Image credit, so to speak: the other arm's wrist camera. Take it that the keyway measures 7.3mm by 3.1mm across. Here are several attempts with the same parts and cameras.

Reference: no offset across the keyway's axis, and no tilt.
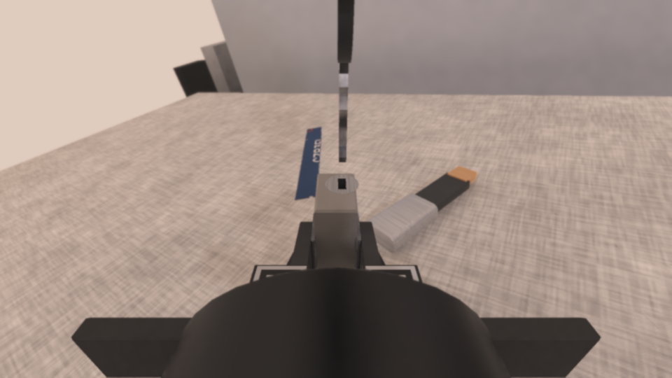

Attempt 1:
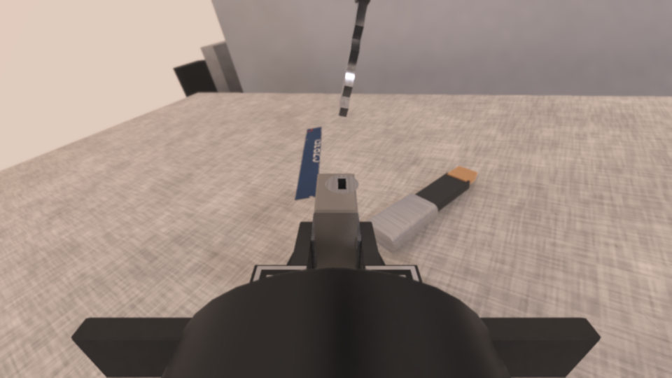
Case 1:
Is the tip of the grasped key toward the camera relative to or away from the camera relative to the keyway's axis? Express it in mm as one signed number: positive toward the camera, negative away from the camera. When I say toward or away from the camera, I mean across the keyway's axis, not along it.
-4.1

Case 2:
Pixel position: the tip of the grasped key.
(342, 115)

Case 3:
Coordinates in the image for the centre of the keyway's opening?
(342, 183)

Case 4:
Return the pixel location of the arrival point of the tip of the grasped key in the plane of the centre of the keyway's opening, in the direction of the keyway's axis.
(341, 178)

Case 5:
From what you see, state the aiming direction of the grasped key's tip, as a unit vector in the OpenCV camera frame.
[-0.17, 0.91, 0.37]

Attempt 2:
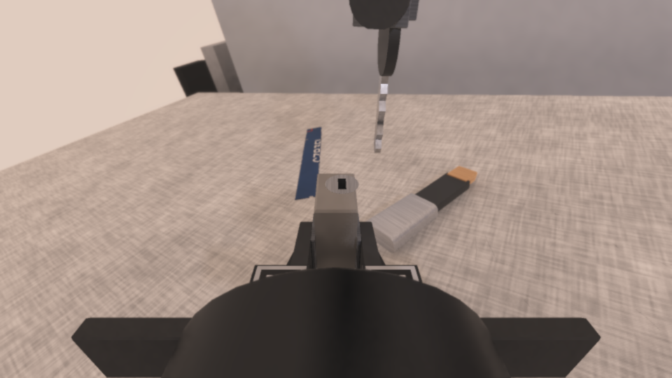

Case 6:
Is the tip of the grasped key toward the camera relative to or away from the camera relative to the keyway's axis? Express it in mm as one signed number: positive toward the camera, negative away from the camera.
-27.3

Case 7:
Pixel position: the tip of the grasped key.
(377, 151)

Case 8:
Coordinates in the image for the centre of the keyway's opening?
(342, 183)

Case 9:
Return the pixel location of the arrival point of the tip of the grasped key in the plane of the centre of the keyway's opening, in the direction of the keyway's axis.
(377, 151)

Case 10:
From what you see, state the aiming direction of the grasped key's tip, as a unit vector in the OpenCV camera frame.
[0.00, 0.81, 0.58]

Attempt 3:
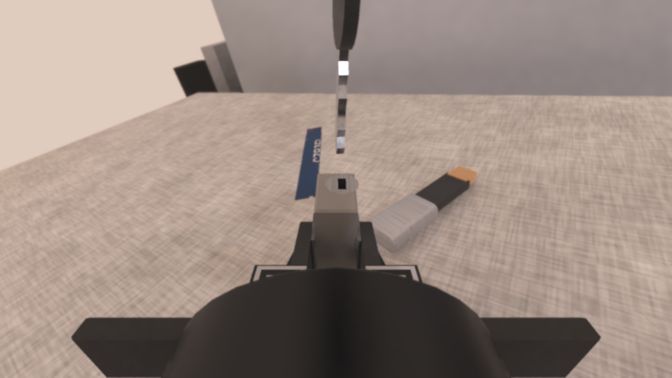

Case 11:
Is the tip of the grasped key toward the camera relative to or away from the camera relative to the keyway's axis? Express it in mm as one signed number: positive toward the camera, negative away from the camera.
-0.8

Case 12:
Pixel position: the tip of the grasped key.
(339, 152)

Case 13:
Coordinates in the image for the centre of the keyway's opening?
(342, 183)

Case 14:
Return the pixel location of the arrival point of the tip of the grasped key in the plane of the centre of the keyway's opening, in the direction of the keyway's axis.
(339, 182)

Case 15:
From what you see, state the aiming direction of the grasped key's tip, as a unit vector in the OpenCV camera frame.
[-0.02, 0.83, 0.56]

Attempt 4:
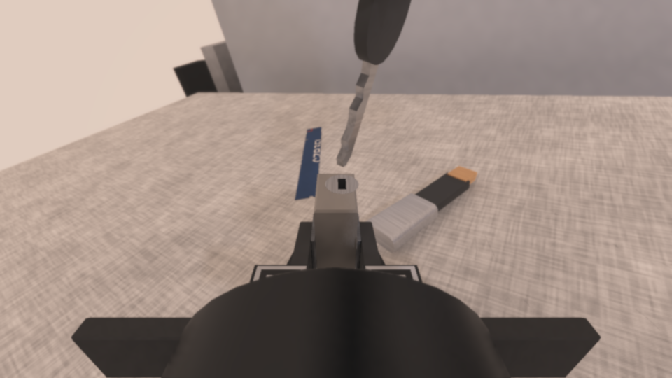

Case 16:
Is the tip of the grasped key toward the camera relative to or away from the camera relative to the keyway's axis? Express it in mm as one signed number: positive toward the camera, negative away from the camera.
4.6

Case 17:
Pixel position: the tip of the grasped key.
(341, 164)

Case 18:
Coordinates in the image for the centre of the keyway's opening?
(342, 183)

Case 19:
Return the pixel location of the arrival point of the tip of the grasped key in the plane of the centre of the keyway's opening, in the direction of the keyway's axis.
(340, 190)

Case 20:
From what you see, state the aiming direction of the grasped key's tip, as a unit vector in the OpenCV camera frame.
[-0.24, 0.82, 0.52]

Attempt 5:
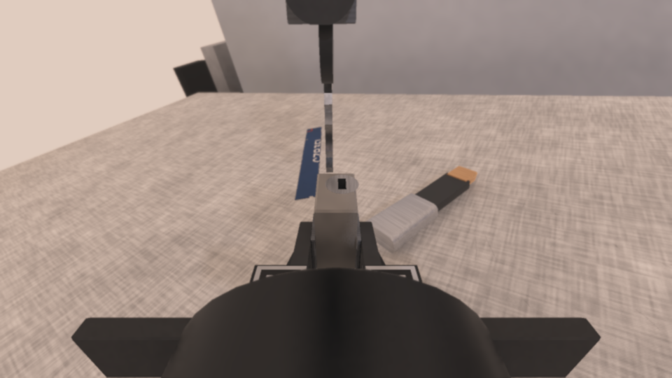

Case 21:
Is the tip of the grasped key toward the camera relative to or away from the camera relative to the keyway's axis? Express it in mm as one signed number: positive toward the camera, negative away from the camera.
-5.8

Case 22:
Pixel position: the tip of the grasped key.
(329, 171)

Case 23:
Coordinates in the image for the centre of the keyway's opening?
(342, 183)

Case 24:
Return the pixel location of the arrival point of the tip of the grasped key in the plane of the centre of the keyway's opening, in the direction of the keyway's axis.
(329, 175)

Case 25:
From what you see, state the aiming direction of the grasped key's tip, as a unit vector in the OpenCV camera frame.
[0.01, 0.85, 0.53]

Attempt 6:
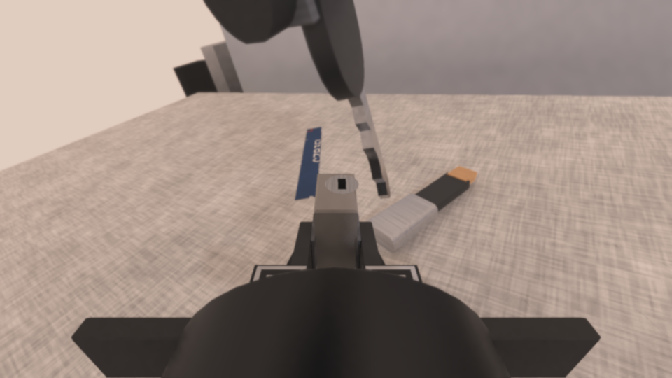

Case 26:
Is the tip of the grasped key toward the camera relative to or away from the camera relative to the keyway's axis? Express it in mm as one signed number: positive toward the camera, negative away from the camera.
21.8

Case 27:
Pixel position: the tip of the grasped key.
(385, 195)

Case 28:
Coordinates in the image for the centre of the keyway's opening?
(342, 183)

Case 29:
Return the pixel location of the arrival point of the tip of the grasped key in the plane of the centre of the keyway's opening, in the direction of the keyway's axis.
(381, 225)

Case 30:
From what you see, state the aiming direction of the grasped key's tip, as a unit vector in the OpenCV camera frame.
[0.31, 0.70, 0.65]

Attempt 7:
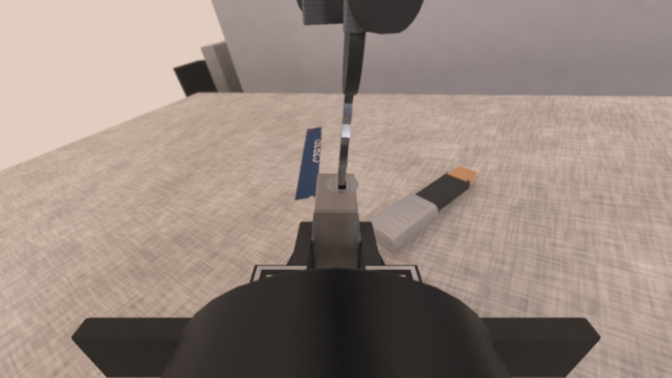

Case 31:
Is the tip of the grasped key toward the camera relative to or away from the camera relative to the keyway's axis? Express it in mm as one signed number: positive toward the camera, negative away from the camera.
2.5

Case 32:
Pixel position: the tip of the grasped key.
(341, 183)

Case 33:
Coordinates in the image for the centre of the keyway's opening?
(342, 183)

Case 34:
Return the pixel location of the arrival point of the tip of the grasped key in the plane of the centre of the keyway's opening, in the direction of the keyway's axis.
(341, 187)

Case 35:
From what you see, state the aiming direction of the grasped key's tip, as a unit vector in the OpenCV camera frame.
[-0.06, 0.82, 0.57]
